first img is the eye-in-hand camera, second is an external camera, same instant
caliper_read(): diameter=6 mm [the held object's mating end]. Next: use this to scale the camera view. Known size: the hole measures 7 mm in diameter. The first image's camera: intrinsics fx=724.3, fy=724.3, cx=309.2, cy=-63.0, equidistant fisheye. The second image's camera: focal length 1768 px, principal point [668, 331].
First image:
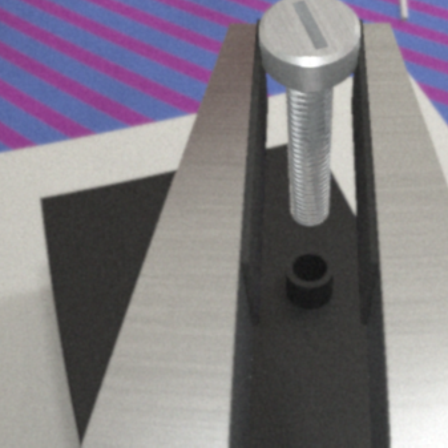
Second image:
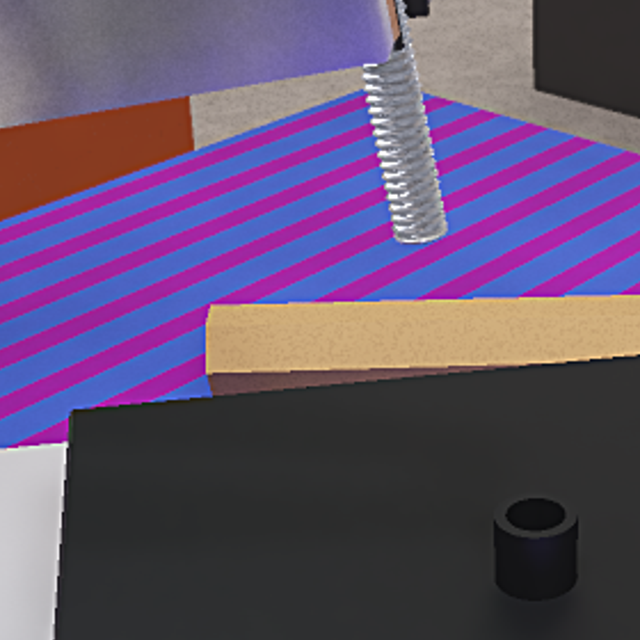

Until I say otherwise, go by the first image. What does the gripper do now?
Tilt the held object's back end 8.6 degrees away from the camera, pivoting on its lower end. Shift the held object 12 mm away from the camera. Then push it straight in.
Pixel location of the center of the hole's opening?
[309, 267]
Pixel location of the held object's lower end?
[309, 210]
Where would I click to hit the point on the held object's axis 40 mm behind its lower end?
[309, 33]
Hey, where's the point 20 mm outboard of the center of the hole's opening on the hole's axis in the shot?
[310, 207]
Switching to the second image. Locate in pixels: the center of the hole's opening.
[535, 514]
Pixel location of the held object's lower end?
[421, 234]
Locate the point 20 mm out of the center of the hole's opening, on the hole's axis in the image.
[535, 362]
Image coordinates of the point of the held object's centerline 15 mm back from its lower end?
[395, 103]
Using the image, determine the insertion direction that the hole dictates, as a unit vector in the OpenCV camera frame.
[-0.03, 0.89, 0.45]
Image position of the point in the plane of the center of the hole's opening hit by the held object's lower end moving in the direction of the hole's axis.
[431, 505]
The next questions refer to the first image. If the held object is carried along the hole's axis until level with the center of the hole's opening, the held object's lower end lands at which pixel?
[308, 319]
